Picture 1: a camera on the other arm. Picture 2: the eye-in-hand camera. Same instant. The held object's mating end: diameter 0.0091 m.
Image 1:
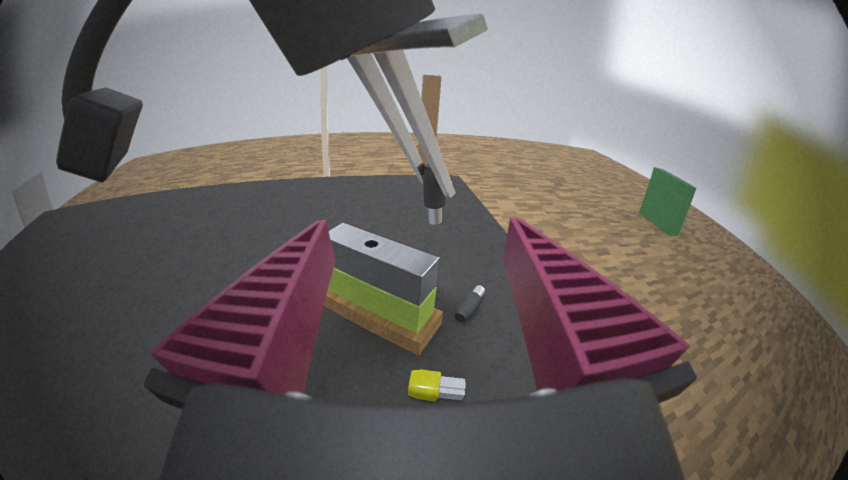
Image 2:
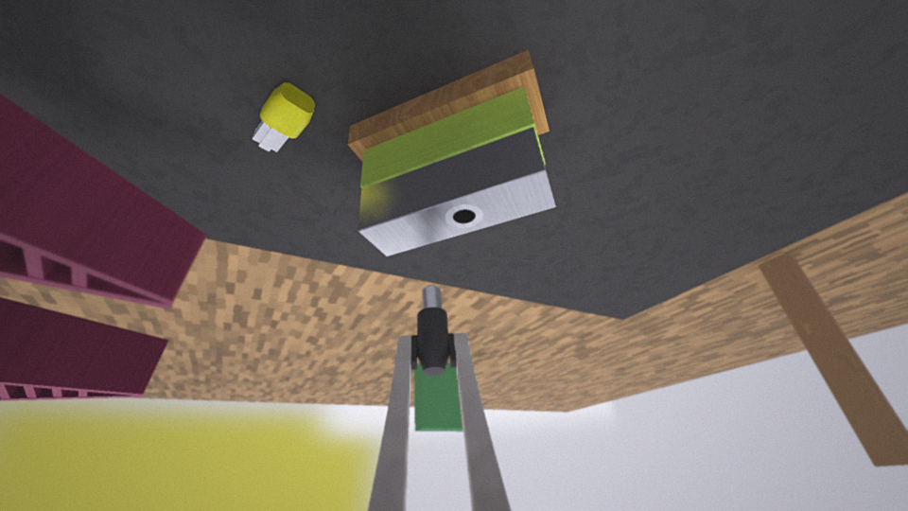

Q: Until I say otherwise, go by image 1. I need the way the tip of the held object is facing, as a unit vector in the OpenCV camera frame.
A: [0.04, 0.82, 0.58]

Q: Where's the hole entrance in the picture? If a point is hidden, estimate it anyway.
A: (371,243)

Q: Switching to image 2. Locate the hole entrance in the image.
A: (464,216)

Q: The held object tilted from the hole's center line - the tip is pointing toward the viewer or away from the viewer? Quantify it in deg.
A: away, 7.2 degrees

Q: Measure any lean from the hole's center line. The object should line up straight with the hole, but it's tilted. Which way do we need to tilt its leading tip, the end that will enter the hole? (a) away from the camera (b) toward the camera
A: b

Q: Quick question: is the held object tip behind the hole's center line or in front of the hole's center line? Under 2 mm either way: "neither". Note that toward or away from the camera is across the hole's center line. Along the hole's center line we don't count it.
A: behind

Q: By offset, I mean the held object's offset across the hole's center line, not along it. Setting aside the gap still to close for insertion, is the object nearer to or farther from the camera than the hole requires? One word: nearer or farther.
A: farther

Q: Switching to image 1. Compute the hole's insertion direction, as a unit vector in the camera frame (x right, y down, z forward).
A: [-0.06, 0.85, 0.52]

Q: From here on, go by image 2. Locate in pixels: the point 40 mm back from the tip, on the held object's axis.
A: (434,371)

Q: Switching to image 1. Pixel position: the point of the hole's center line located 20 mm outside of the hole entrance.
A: (370,216)

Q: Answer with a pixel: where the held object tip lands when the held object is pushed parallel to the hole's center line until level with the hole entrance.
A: (433,237)

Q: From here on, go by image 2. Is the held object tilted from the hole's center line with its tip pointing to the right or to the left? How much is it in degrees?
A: left, 0.6 degrees

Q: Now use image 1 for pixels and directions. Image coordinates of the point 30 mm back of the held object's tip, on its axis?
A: (434,180)

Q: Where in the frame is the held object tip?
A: (434,222)

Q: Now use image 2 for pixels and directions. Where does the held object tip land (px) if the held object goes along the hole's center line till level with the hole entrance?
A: (430,267)

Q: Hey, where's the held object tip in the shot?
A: (431,289)

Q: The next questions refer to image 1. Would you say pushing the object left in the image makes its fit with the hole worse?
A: No

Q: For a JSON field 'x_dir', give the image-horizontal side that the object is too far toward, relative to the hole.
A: right
